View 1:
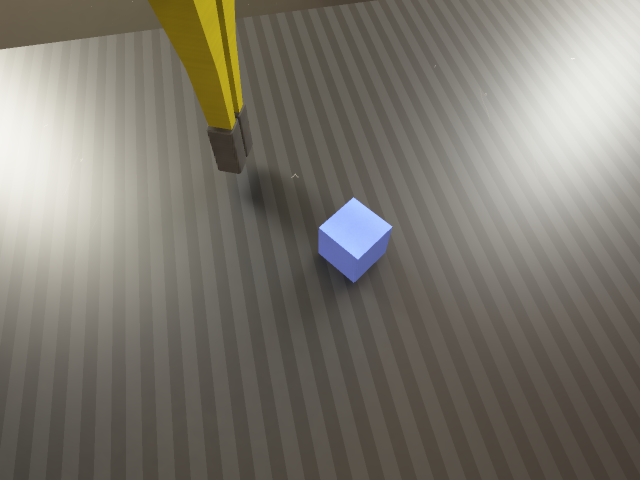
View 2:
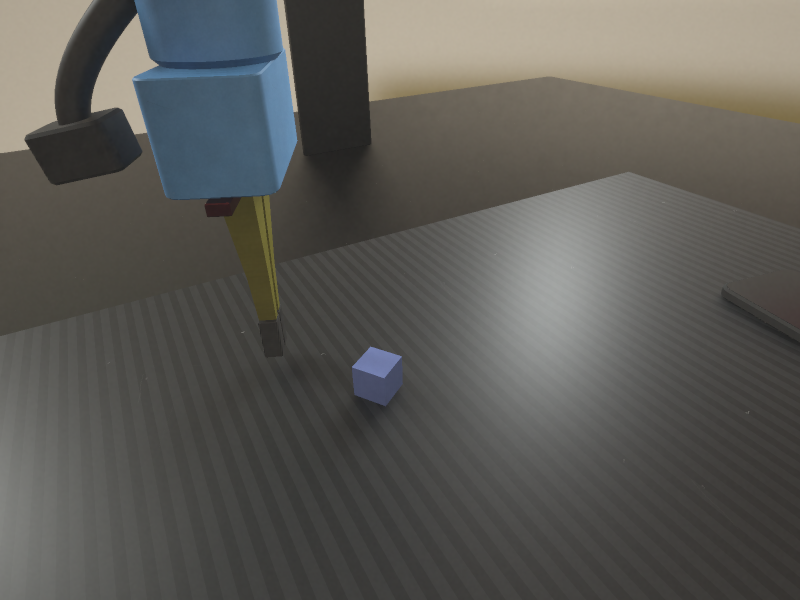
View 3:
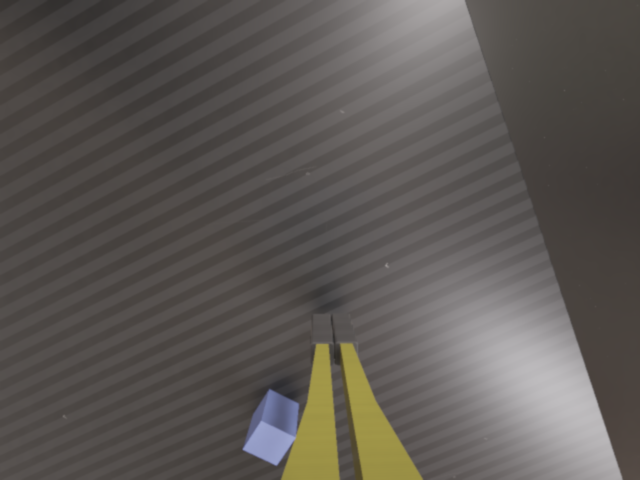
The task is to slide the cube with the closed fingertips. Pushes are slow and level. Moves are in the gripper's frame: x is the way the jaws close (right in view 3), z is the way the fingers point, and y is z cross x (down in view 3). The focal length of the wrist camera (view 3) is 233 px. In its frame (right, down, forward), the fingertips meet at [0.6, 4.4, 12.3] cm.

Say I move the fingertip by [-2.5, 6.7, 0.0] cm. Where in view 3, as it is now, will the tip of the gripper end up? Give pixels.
[288, 431]

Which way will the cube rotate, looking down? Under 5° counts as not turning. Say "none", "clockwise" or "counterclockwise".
clockwise
